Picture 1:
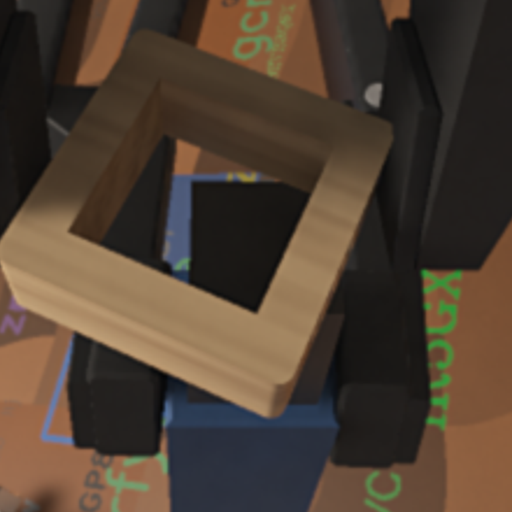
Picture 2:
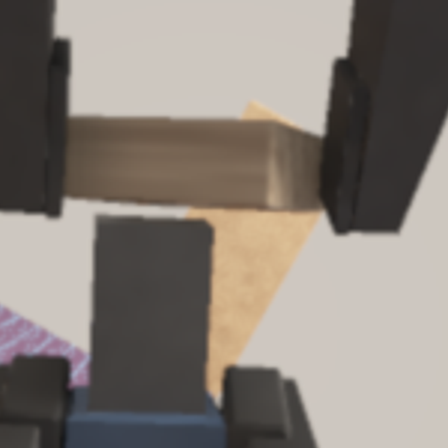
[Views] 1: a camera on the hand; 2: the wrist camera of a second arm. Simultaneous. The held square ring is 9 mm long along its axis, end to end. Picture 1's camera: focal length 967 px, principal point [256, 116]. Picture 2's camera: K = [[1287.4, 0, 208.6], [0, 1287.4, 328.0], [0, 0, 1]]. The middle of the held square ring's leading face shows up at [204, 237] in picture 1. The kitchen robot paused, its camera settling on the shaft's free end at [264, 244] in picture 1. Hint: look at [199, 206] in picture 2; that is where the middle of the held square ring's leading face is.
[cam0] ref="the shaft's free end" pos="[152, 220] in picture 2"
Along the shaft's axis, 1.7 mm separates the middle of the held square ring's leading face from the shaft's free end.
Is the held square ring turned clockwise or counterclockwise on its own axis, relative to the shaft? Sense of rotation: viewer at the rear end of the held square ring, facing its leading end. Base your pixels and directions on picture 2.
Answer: clockwise
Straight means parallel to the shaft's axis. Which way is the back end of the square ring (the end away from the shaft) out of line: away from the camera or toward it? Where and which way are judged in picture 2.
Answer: Away from the camera
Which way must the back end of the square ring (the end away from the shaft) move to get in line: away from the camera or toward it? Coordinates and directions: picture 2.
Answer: Toward it
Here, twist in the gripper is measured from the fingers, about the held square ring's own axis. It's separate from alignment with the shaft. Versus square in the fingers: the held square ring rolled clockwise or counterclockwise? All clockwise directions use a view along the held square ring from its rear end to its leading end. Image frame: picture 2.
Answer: clockwise
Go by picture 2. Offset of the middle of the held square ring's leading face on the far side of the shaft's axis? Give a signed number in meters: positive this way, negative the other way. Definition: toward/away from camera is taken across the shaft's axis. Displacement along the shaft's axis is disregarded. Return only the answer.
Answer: 0.0007
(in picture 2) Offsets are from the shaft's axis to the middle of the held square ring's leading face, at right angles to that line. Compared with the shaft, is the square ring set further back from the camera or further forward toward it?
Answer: Further back
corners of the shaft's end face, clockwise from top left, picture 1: [191, 180], [334, 182], [344, 314], [187, 313]
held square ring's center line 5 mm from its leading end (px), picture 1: [205, 210]
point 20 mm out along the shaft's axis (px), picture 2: [160, 35]
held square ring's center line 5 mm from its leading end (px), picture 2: [201, 161]
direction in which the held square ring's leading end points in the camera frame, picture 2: [-0.05, 1.00, 0.08]
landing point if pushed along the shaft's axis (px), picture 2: [198, 221]
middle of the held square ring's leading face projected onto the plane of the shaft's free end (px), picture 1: [204, 247]
